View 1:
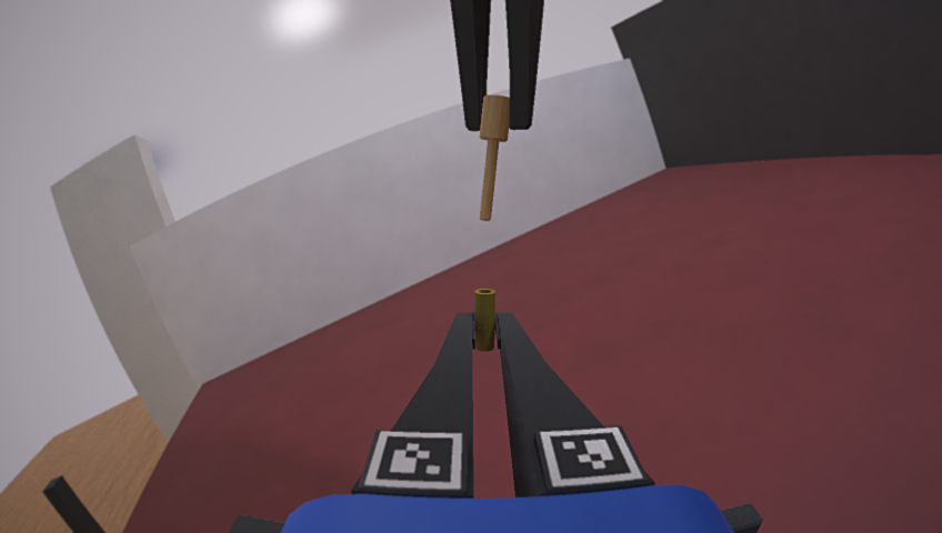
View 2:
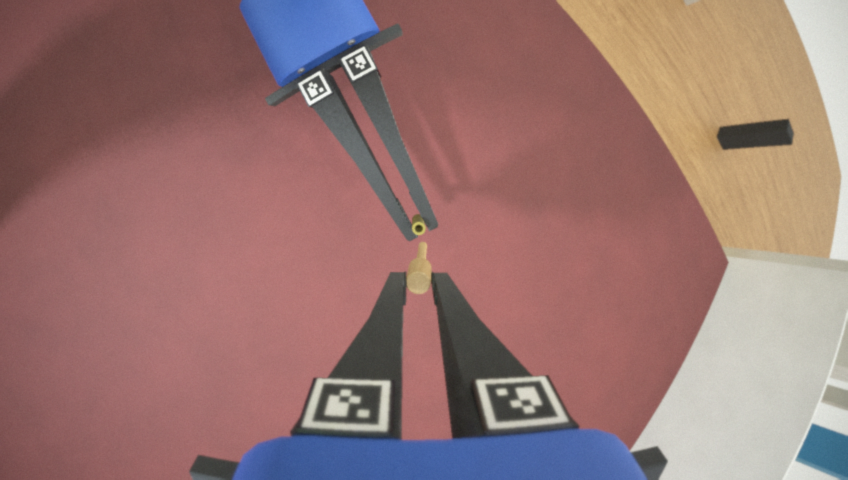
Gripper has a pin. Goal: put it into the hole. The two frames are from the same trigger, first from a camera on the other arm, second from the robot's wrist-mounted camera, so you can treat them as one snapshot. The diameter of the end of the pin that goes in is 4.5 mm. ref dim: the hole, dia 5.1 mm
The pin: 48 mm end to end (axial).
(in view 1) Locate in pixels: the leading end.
(485, 220)
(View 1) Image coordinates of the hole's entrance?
(485, 291)
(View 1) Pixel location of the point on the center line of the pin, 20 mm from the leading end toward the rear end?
(490, 168)
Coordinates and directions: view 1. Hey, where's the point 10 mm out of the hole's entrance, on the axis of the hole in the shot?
(485, 266)
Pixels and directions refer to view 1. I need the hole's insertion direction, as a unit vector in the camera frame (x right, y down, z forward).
[0.00, 0.97, 0.23]
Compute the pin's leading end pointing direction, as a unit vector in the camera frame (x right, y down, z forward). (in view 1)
[-0.10, 0.97, 0.21]
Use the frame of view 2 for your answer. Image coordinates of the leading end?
(422, 245)
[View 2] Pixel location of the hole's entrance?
(418, 228)
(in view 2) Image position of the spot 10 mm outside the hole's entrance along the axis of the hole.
(419, 232)
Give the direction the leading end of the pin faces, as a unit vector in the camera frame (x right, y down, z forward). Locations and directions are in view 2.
[0.04, -0.33, 0.94]
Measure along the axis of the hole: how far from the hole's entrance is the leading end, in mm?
27.6 mm
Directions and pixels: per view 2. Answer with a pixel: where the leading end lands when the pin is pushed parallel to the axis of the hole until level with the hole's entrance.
(421, 232)
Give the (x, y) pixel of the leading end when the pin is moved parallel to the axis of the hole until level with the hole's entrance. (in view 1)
(484, 289)
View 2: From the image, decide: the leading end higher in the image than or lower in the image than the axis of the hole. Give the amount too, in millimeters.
2.5 mm lower
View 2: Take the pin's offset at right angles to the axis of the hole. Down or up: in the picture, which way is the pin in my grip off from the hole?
down
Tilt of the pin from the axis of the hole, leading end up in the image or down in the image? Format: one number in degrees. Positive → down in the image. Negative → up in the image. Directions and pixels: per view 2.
-4
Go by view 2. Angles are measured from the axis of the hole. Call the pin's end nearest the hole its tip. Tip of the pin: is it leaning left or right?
Right.
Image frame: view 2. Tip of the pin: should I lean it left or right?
Left.
